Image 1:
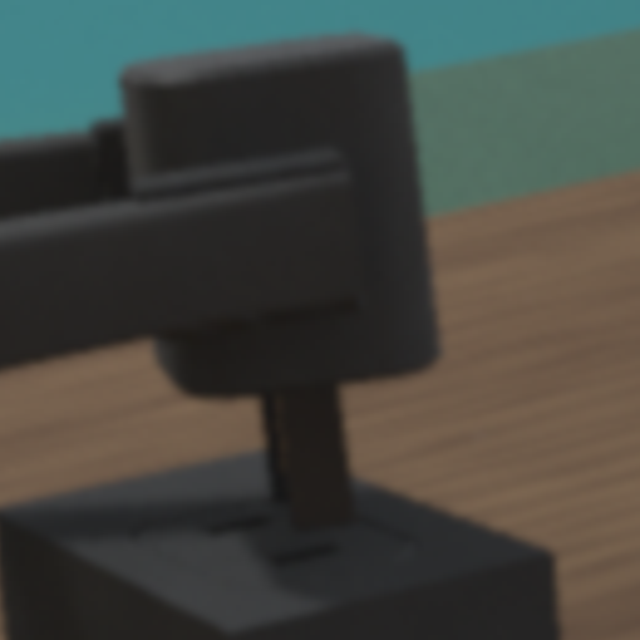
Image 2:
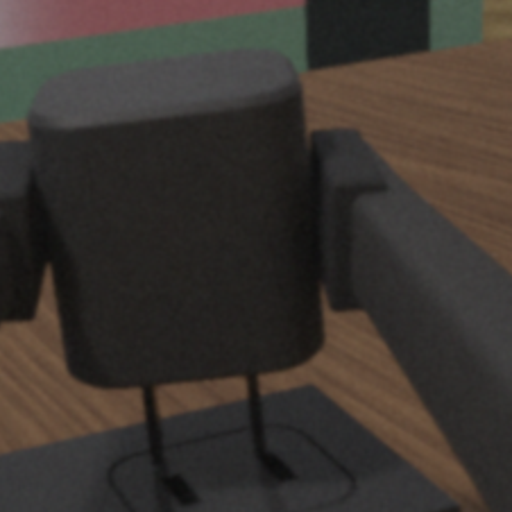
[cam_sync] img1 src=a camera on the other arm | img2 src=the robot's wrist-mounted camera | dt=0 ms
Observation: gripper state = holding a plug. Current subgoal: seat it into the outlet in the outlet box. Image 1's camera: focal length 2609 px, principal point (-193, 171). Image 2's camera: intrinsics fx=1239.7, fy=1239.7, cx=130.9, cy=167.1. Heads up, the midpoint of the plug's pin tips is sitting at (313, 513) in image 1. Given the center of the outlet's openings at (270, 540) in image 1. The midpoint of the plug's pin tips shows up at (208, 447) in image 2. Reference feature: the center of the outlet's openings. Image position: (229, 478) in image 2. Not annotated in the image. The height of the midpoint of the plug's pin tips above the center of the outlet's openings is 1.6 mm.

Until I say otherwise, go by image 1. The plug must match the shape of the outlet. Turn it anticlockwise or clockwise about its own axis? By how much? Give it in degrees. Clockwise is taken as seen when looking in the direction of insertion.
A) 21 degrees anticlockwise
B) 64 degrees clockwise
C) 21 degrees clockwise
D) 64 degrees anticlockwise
A
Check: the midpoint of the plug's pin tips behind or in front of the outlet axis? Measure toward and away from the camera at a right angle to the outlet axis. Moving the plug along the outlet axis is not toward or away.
behind
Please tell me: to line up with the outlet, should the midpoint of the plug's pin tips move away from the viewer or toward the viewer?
toward
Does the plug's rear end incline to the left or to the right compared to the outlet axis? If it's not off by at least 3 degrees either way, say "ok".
ok
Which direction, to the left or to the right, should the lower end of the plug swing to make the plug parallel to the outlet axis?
left
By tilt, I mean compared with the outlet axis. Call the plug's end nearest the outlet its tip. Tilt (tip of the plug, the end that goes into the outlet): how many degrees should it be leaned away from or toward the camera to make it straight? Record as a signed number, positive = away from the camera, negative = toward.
3°
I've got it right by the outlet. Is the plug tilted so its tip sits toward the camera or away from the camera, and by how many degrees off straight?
Tip toward the camera, 3°
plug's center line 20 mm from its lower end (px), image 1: (288, 320)
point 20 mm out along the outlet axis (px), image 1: (253, 347)
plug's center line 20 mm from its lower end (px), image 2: (189, 300)
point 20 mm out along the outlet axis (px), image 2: (222, 325)
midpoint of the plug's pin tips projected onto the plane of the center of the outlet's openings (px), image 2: (208, 459)
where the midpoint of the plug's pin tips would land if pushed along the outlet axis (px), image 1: (314, 528)
